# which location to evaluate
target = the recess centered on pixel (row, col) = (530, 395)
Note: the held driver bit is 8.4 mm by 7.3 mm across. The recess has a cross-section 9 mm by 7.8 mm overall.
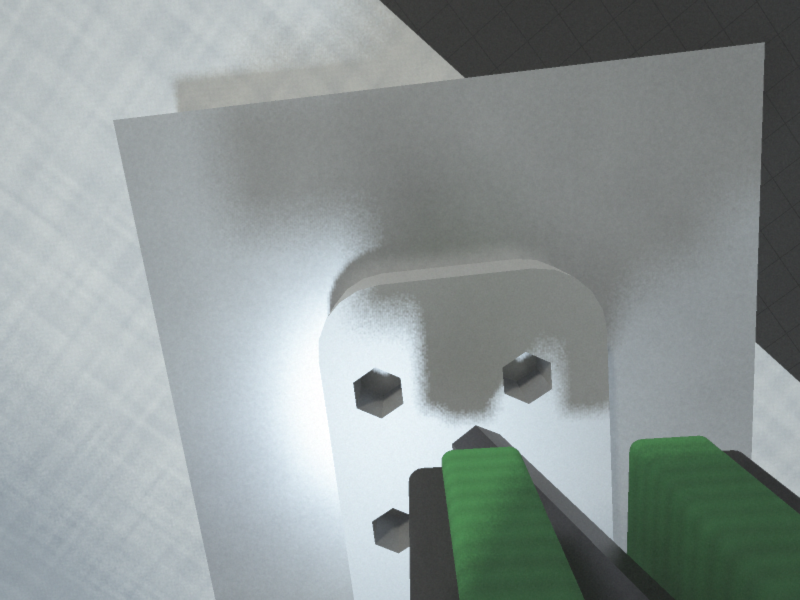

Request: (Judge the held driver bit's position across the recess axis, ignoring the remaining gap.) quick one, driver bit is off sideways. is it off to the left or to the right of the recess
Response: to the right
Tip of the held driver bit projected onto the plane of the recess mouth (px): [465, 415]
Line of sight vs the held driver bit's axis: 35°
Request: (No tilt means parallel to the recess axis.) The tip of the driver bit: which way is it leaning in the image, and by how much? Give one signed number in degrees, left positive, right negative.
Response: 16°
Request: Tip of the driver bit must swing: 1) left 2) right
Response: 2
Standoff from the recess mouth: 12 mm
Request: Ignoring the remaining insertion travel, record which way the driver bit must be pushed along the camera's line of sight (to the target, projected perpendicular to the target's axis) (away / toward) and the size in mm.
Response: Away, 20 mm
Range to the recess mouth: 9.8 cm
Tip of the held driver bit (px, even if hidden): [475, 451]
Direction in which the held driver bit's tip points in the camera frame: [-0.26, -0.18, 0.95]
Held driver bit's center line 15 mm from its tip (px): [528, 510]
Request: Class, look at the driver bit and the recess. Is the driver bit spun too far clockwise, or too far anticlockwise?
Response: clockwise
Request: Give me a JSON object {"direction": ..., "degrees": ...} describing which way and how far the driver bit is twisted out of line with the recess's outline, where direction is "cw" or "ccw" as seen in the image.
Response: {"direction": "cw", "degrees": 2}
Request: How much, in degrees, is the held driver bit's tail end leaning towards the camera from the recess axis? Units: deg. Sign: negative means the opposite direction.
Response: 0
